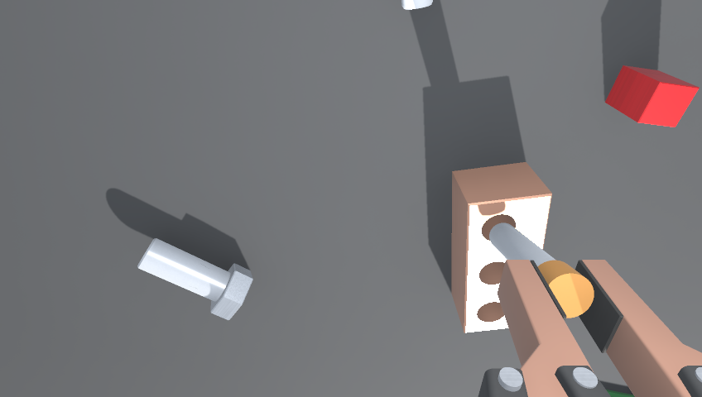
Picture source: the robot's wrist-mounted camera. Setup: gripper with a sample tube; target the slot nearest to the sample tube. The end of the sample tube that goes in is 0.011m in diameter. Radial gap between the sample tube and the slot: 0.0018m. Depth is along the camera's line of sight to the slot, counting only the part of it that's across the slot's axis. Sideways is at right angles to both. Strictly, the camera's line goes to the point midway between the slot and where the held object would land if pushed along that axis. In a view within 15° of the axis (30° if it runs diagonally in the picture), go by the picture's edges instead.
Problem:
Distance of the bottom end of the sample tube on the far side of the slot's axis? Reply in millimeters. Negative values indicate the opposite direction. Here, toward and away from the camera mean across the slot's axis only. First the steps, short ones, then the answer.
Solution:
Tip at [501, 234], slot at [498, 228]
Gap along the axis ≈ 5.5 mm
Pushed straight in, it lands at [497, 226]
Its miss has a component of 1.6 px to the near side
Scale that way ≈ 1.79 px/mm
Offset = 1.6 / 1.79 = 0.9 mm
Answer: -0.9

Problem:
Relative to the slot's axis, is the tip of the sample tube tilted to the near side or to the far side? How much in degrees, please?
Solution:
far side, 20°

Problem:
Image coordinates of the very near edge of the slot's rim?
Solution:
[492, 216]

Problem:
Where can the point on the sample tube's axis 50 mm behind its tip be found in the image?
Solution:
[555, 283]

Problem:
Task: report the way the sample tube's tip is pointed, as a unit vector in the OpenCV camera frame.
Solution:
[0.05, -0.20, 0.98]

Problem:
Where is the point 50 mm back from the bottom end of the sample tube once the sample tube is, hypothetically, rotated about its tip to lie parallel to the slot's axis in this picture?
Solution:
[556, 334]
